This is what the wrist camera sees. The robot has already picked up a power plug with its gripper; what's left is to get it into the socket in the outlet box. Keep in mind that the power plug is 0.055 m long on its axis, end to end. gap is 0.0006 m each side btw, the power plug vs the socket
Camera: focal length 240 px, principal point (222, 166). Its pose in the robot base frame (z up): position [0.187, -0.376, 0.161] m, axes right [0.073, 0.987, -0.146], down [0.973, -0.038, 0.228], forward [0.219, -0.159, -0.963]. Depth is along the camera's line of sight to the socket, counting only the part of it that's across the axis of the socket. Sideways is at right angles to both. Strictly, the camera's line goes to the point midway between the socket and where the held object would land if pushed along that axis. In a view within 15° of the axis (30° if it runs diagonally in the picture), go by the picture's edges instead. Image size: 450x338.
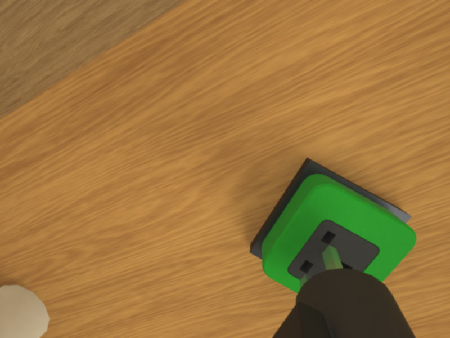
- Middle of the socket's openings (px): (331, 260)
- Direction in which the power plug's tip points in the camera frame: [0.21, -0.31, 0.93]
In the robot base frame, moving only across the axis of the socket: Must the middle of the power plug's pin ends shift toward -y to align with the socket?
No
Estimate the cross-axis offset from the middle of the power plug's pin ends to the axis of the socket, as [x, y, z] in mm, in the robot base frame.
[-0.5, 2.2, 0.0]
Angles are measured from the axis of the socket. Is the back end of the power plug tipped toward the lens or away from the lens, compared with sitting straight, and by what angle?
Away from the lens, 2.9°
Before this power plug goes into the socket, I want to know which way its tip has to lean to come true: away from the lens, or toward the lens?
Away from the lens
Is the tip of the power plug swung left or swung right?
It's swung right.
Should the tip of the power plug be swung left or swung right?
It should be swung left.
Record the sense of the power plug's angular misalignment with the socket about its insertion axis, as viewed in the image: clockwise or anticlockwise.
anticlockwise
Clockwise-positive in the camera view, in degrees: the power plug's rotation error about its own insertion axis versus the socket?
-2.1°
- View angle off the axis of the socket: 36.3°
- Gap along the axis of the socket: 11 mm
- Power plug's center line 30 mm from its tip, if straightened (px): (354, 322)
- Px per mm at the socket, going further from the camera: 1.6
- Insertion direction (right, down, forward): [0.15, -0.23, 0.96]
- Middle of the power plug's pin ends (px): (333, 273)
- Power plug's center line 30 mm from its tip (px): (348, 326)
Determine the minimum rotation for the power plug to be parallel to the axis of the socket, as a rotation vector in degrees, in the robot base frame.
[-4, -5, 0]
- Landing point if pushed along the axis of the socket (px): (327, 261)
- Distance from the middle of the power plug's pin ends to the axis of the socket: 2 mm
